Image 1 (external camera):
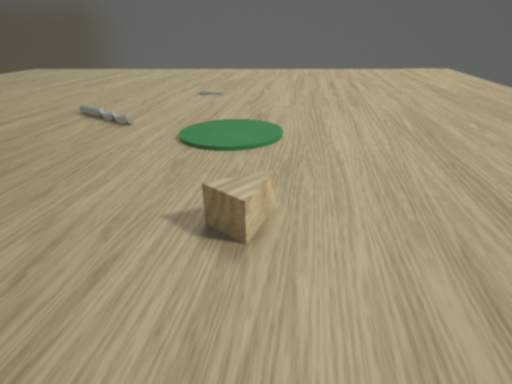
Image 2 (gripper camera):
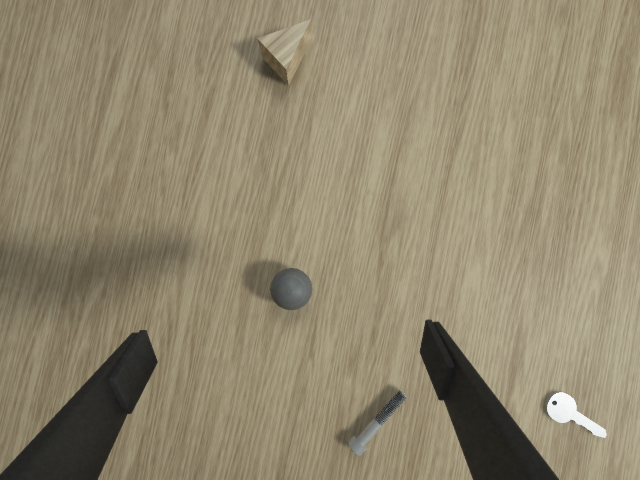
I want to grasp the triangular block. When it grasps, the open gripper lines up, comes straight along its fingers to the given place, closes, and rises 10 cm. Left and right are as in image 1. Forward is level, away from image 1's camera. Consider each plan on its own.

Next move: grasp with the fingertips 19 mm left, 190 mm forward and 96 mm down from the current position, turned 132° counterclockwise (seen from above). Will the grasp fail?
Yes.

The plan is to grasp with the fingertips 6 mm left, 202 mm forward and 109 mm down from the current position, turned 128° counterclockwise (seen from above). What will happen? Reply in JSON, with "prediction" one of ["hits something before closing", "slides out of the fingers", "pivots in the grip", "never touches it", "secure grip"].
{"prediction": "secure grip"}

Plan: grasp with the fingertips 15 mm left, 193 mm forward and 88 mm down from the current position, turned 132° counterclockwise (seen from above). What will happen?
The fingers miss it, and close on air.

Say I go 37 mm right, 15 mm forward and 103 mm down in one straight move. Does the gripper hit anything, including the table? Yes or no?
Yes

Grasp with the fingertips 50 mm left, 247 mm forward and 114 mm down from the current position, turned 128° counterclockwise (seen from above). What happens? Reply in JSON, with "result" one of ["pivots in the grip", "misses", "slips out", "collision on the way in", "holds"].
{"result": "misses"}

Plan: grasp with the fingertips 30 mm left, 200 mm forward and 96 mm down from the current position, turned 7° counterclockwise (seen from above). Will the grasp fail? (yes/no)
yes

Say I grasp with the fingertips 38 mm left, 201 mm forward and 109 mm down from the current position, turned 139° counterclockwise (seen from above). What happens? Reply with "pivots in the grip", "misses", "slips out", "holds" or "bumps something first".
holds

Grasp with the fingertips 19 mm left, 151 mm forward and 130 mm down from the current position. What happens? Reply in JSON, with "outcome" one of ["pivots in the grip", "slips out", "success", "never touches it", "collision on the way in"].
{"outcome": "collision on the way in"}
